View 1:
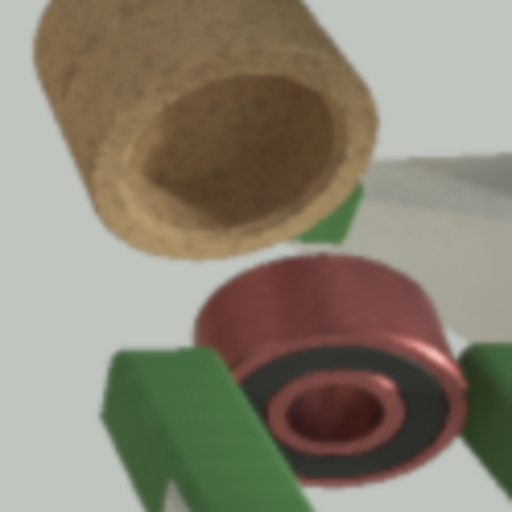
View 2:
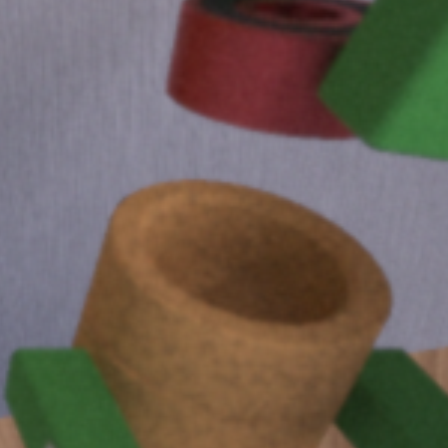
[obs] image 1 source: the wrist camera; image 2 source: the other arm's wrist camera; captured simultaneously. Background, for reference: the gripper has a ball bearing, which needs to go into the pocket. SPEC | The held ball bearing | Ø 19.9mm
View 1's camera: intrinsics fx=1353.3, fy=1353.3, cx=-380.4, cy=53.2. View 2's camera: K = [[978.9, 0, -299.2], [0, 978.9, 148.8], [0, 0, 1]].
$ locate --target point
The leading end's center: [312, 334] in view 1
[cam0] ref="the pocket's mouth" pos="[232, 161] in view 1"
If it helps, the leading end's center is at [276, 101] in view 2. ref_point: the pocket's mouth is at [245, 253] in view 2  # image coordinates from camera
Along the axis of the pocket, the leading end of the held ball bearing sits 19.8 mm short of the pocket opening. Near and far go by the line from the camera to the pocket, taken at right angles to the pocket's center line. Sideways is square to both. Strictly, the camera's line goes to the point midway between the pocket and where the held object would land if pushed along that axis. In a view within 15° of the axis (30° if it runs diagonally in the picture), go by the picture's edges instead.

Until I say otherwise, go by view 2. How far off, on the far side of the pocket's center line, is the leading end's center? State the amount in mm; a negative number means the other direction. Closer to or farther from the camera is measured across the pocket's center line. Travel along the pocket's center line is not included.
-2.4
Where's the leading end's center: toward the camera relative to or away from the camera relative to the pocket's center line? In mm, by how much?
Toward, 2.4 mm
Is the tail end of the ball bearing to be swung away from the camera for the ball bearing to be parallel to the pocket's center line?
No
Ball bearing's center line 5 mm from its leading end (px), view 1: [324, 377]
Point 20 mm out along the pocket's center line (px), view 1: [318, 309]
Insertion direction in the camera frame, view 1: [-0.01, -0.58, 0.81]
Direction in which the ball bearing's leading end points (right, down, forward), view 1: [0.20, -0.58, 0.79]
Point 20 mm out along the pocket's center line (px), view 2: [309, 96]
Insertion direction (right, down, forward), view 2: [0.00, 0.82, 0.57]
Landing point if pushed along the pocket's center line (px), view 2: [216, 256]
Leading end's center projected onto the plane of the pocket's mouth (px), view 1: [229, 187]
